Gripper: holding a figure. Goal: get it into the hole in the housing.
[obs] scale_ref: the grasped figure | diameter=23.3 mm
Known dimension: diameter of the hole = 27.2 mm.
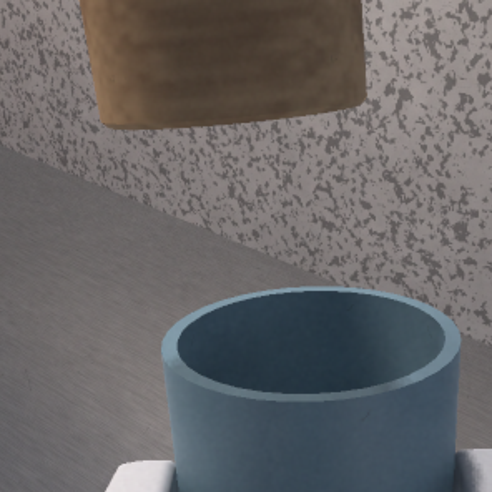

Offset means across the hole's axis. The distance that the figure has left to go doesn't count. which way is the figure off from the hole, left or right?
left

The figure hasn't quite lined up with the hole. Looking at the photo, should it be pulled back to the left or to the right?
It should be pulled back to the right.

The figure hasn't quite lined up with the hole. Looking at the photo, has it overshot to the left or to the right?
It has overshot to the left.

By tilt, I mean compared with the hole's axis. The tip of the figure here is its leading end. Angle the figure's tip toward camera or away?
away

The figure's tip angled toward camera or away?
toward

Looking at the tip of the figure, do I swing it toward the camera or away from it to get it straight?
Away

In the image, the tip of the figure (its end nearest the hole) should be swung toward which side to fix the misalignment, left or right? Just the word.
left

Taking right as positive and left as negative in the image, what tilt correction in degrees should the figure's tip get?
-3°

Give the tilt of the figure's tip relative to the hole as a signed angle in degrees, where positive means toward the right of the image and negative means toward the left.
+3°

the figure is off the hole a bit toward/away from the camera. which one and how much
toward, 1 mm

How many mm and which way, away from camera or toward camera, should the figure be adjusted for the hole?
1 mm away from the camera.

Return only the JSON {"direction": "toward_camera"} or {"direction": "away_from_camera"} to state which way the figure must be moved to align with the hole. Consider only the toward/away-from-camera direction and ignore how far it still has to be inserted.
{"direction": "away_from_camera"}
